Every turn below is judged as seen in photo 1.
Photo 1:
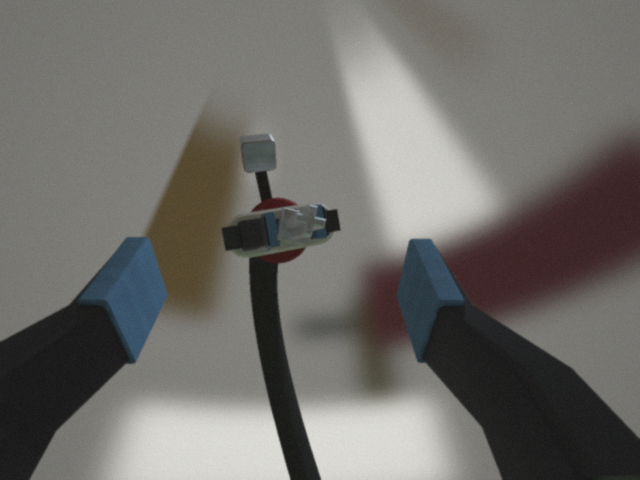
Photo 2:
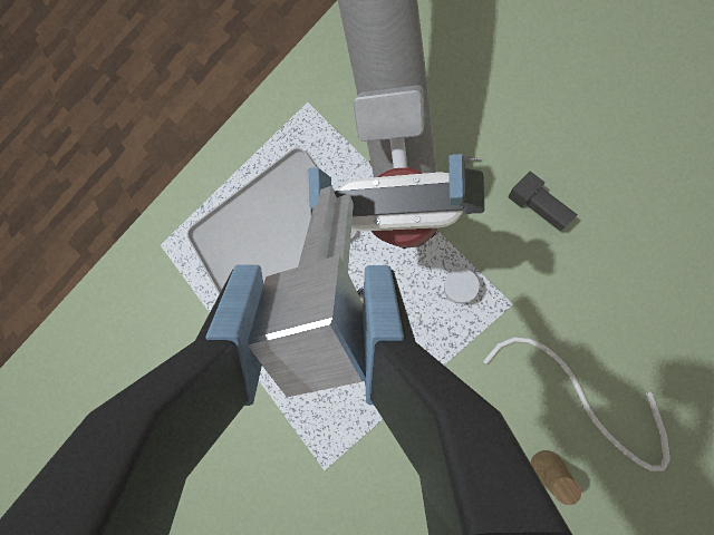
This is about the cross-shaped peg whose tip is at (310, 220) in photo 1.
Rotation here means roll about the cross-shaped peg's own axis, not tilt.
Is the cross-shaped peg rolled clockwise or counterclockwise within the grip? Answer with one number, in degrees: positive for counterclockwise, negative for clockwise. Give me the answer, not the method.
-22

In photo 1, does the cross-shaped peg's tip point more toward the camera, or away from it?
toward

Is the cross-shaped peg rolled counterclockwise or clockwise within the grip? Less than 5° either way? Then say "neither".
clockwise
